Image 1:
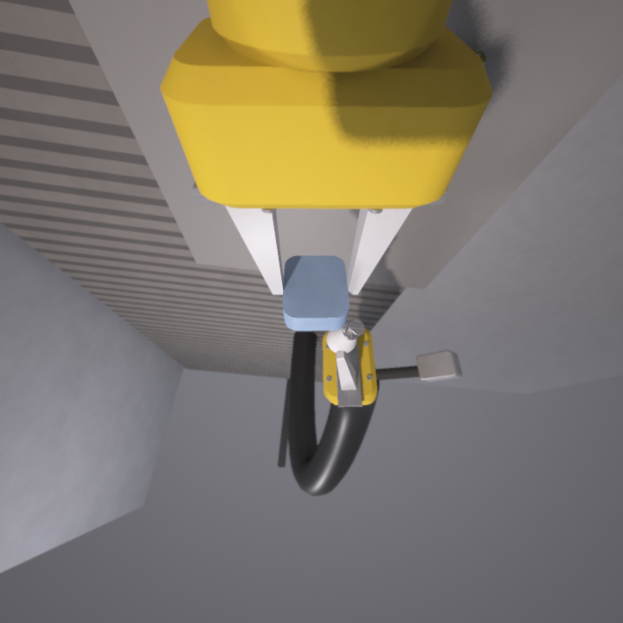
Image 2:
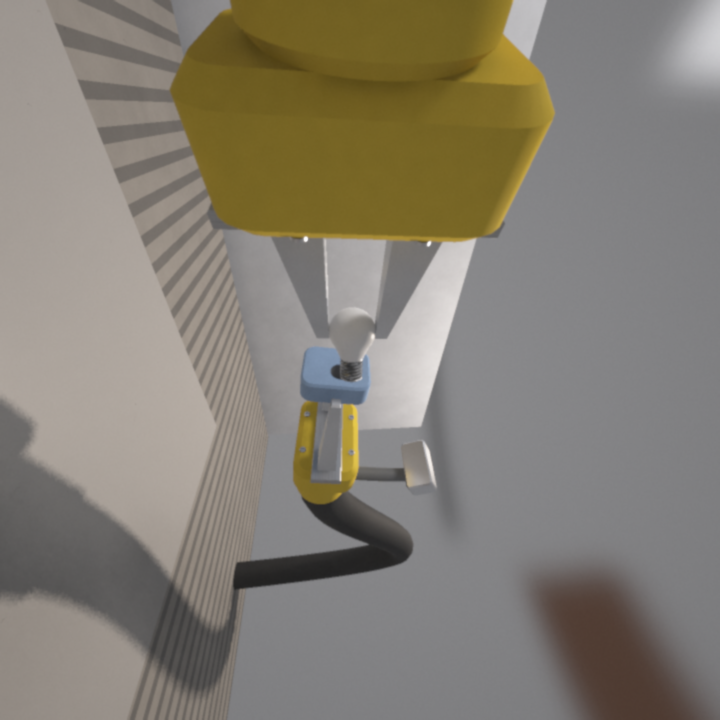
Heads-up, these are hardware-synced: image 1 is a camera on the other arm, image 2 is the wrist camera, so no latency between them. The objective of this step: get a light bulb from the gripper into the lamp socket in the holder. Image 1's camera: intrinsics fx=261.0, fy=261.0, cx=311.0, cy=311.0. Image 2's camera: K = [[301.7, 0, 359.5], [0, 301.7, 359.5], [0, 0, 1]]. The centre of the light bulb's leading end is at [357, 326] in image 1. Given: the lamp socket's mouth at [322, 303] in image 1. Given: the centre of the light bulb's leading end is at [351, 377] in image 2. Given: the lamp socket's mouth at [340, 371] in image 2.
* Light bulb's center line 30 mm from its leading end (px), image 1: [339, 340]
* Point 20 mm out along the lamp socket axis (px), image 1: [321, 319]
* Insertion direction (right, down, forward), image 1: [0.01, -0.53, -0.85]
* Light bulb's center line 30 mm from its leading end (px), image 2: [352, 323]
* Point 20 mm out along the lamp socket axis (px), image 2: [344, 349]
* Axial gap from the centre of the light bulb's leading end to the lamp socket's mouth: 24 mm
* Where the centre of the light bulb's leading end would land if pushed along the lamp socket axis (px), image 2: [345, 404]
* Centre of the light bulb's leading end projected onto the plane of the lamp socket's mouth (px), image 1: [364, 307]
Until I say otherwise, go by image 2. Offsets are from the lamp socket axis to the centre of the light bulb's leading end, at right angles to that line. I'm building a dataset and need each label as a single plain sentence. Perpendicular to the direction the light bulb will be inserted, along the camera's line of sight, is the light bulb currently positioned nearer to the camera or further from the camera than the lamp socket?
It is positioned nearer to the camera.
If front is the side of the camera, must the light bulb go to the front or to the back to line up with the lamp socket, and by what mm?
To the back, 25 mm.
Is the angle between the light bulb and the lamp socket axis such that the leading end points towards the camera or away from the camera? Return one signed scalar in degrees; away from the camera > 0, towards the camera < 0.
-18
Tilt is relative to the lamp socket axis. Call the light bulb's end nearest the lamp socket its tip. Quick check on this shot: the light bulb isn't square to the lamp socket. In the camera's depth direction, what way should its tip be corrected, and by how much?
Away from the camera, 18°
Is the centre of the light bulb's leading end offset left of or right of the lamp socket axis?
Right
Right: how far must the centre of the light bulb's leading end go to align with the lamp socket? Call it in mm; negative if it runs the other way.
-6
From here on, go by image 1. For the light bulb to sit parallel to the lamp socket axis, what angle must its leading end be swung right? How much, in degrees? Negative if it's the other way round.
-20
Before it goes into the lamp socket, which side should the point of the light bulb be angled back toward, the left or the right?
It should be angled back toward the left.
